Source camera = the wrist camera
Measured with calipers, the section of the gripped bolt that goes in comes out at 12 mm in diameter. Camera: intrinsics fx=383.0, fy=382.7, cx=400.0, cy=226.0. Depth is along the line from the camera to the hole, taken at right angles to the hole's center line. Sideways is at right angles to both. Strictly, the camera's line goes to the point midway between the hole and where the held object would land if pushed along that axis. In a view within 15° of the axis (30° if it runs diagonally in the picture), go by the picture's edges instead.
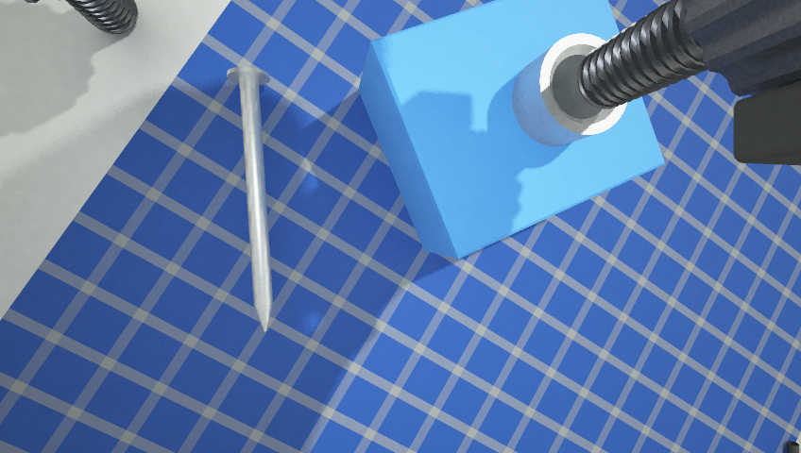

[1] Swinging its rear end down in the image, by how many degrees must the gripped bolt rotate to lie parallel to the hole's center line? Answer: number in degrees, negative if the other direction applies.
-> 0.0
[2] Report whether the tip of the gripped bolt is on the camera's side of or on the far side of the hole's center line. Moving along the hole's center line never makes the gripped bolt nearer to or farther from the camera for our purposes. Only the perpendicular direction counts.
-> far side
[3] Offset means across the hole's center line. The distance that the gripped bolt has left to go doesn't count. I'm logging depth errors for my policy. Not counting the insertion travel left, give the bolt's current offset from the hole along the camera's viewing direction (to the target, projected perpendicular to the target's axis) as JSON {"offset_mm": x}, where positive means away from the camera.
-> {"offset_mm": 1.2}
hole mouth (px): (585, 84)
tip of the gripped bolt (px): (601, 80)
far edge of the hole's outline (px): (610, 70)
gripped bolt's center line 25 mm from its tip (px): (737, 9)
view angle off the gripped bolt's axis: 42.8°
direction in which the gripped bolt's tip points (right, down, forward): [-0.20, 0.00, 0.98]
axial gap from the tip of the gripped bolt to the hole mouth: 2.8 mm
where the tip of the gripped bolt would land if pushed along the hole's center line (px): (592, 85)
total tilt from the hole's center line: 0.0°
